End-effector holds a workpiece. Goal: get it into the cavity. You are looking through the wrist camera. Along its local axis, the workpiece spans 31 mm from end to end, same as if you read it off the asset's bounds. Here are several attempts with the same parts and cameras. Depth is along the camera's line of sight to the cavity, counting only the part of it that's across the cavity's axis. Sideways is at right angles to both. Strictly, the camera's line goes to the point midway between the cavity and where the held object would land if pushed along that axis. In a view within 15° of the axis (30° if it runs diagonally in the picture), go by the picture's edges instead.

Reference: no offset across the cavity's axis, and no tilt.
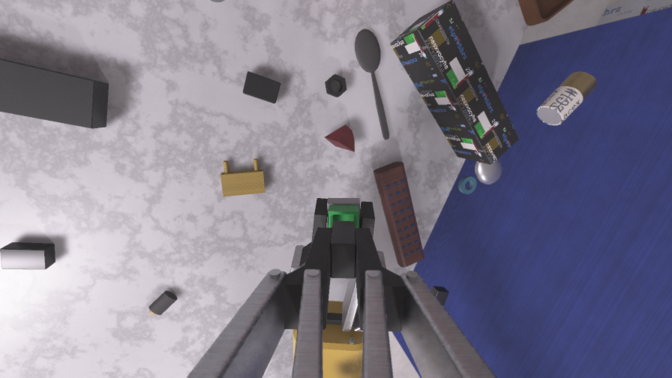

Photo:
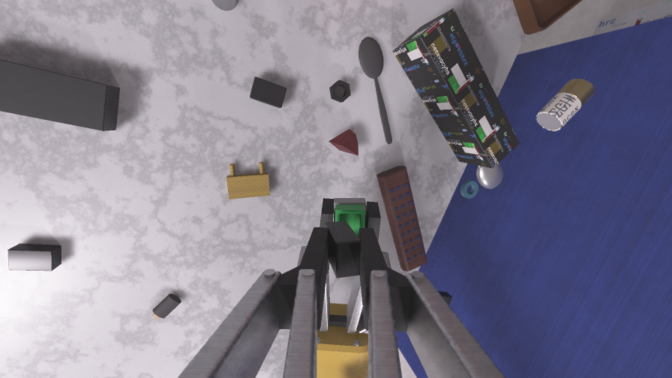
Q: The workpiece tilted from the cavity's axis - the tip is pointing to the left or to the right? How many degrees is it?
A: 14.4° left
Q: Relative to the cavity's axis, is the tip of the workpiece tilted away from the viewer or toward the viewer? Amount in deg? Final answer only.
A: 0.7° away
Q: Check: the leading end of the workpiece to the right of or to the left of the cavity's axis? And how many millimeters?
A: 9 mm left
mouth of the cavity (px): [349, 229]

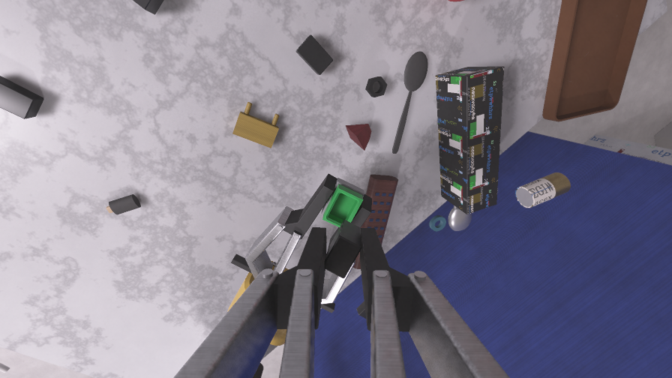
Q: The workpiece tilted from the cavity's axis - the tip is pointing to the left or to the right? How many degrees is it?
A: 4.8° right
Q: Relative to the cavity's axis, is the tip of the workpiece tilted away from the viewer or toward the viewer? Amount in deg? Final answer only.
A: 6.4° away
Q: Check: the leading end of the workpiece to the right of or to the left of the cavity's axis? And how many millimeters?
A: 2 mm right
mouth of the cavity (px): [342, 209]

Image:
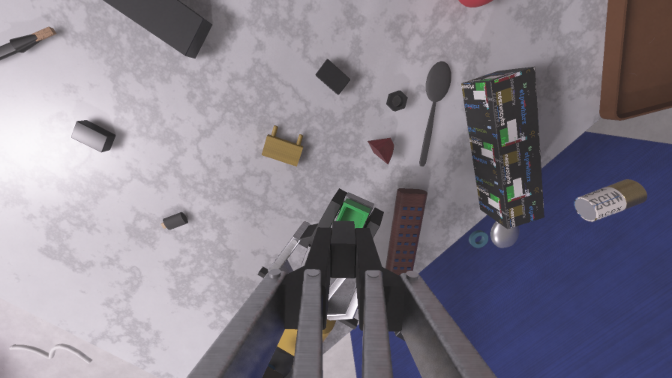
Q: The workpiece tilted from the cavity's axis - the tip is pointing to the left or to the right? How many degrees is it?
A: 10.8° left
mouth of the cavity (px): [349, 223]

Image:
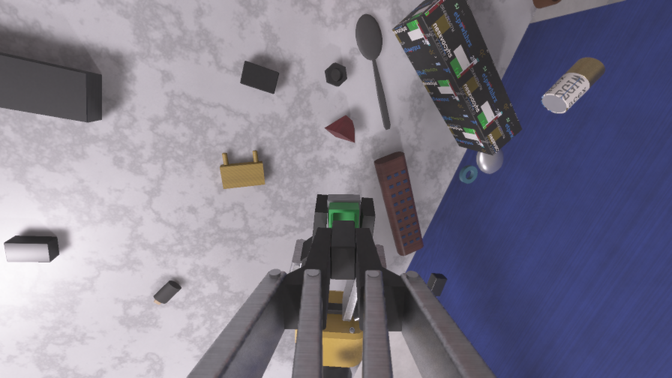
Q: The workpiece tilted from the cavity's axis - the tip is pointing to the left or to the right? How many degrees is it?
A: 0.1° right
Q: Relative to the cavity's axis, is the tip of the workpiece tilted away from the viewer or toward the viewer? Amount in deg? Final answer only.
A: 0.0°
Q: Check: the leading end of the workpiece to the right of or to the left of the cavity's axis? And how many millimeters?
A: 0 mm
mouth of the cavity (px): [343, 228]

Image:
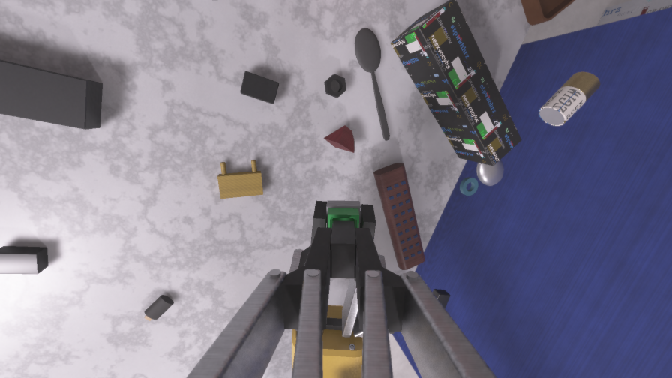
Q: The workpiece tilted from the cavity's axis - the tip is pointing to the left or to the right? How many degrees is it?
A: 0.1° right
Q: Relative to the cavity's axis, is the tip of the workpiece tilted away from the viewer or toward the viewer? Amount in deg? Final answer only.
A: 0.1° toward
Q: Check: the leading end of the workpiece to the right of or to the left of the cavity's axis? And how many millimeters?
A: 0 mm
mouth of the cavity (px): [343, 234]

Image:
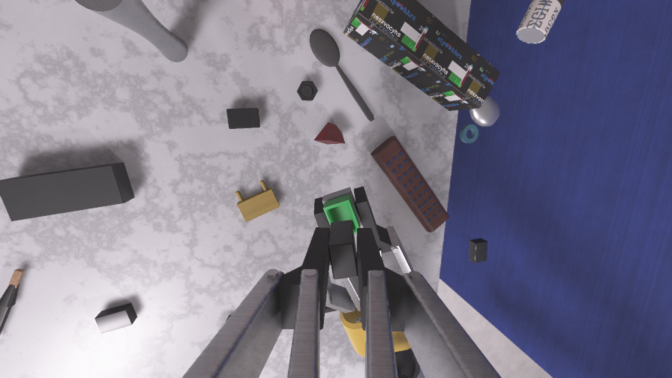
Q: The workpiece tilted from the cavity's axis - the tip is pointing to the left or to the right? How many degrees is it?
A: 1.0° left
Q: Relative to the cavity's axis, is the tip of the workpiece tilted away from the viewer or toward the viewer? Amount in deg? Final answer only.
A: 2.7° away
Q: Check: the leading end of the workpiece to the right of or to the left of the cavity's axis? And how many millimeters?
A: 1 mm right
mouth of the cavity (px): [342, 220]
